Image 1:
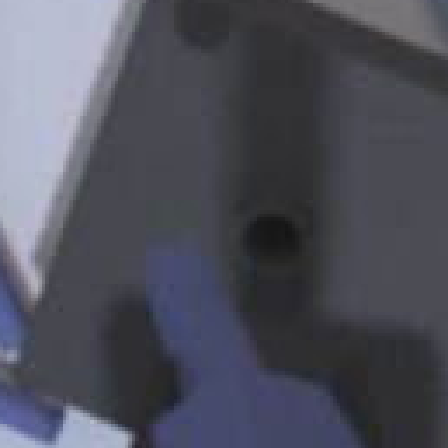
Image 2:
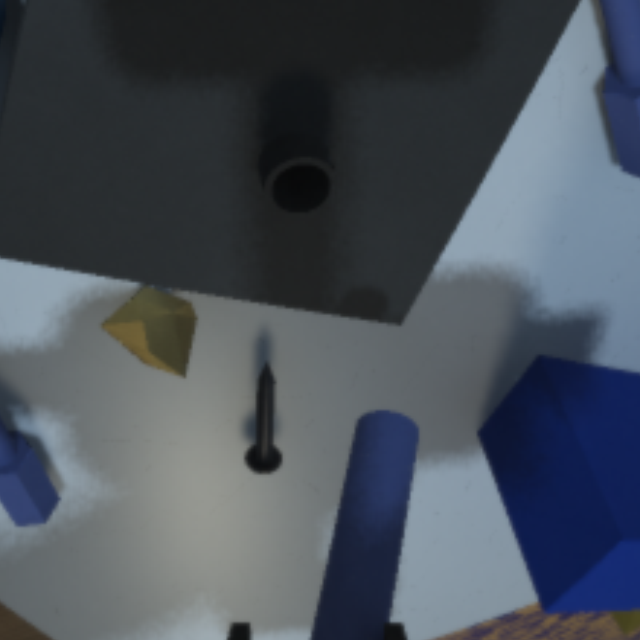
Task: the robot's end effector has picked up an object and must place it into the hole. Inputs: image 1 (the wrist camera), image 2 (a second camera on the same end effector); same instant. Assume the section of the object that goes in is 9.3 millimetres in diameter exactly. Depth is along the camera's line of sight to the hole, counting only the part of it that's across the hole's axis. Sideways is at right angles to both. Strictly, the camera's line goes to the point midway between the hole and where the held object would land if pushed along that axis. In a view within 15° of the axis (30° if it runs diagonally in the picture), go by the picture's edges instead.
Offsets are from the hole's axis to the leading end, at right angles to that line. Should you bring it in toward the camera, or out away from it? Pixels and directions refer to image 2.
In toward the camera

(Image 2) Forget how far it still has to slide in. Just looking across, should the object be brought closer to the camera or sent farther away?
closer

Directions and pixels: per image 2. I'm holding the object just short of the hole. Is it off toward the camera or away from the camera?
It's off away from the camera.

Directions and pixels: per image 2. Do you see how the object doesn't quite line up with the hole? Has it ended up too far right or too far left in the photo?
It's ended up too far right.

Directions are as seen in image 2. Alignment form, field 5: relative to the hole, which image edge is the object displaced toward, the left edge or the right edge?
Right edge

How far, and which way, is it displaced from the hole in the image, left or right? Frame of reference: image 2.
3 mm right

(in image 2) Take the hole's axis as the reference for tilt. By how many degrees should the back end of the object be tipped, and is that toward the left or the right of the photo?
21°, toward the right.

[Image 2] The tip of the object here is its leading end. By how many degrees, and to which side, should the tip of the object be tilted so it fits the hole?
21° to the left

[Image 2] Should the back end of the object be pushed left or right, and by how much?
Right, 21°
